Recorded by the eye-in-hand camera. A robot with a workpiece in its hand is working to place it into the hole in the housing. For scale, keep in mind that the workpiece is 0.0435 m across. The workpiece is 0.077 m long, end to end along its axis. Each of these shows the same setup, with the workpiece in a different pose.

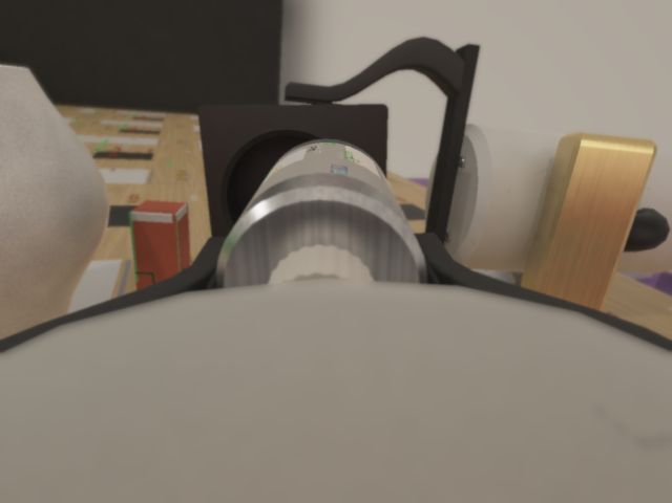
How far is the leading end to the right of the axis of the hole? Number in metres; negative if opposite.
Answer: 0.0135

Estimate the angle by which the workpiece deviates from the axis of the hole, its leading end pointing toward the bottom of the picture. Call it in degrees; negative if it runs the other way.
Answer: -6.2

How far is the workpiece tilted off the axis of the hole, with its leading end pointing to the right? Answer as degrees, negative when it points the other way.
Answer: 4.8
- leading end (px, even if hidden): (326, 201)

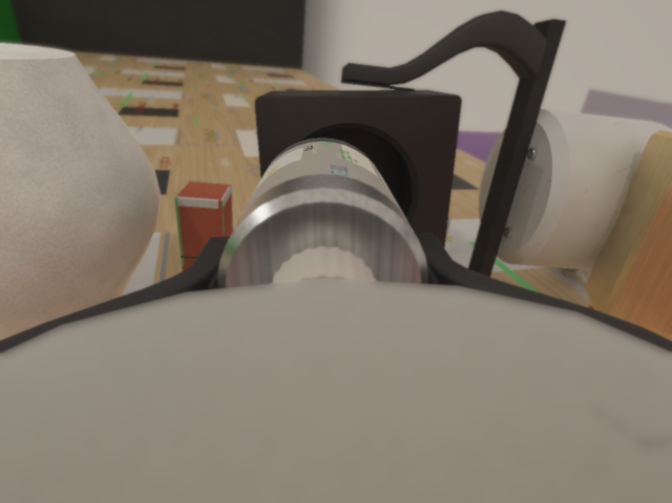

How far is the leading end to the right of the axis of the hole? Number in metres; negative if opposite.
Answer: -0.0091

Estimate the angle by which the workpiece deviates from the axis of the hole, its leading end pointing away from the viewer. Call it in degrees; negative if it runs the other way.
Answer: 0.0

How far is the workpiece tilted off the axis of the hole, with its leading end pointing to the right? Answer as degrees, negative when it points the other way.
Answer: 0.0
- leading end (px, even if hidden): (322, 200)

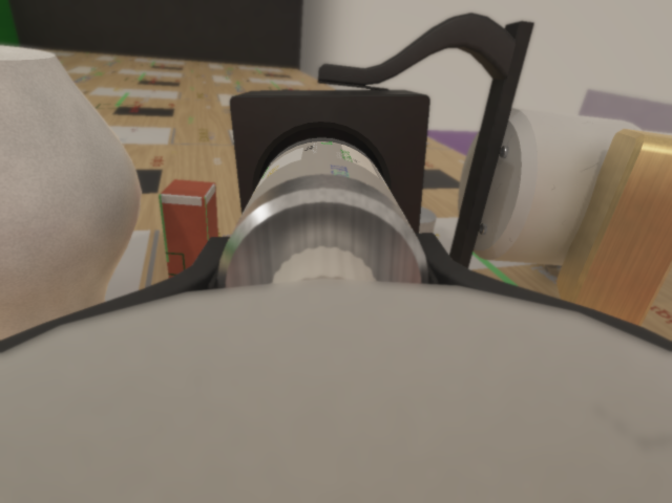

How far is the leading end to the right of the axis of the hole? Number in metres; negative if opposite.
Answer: 0.0000

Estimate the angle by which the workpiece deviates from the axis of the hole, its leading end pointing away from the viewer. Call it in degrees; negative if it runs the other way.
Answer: 0.0

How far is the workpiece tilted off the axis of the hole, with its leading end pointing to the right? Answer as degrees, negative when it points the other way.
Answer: 0.0
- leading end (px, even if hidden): (322, 200)
